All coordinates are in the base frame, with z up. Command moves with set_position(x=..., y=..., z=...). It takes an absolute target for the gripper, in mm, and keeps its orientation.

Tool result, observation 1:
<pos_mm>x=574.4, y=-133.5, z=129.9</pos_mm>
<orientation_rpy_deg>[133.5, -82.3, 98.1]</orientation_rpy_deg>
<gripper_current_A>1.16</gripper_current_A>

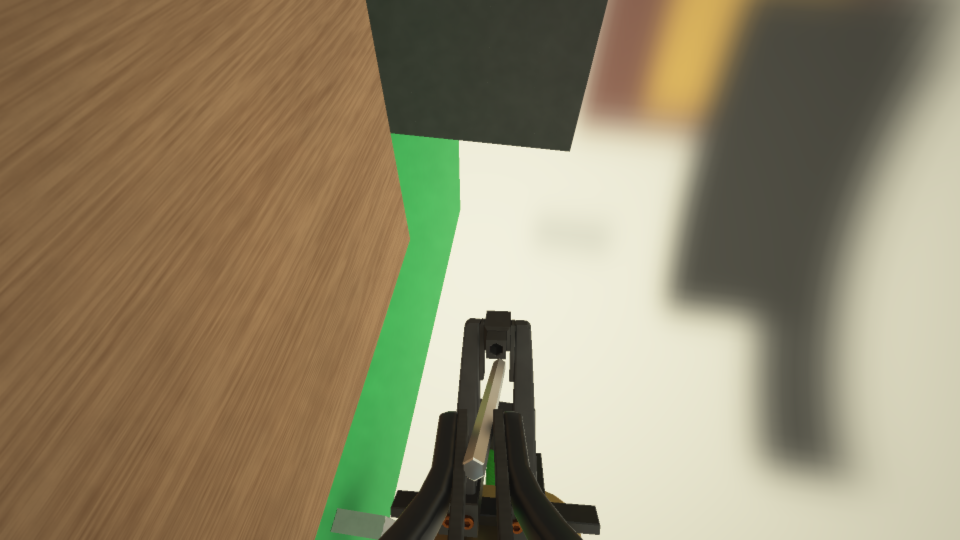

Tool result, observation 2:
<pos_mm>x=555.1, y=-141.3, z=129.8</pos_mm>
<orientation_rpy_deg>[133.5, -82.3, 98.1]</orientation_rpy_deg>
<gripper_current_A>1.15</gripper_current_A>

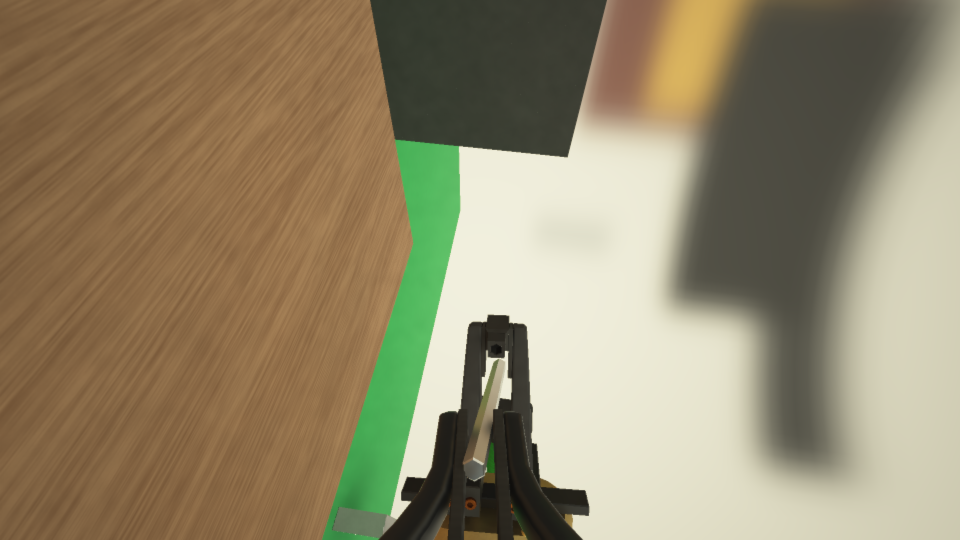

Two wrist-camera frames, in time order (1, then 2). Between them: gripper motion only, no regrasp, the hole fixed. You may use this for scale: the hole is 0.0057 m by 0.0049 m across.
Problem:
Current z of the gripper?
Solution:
129.8 mm

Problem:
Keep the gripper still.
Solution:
set_position(x=555.1, y=-141.3, z=129.8)
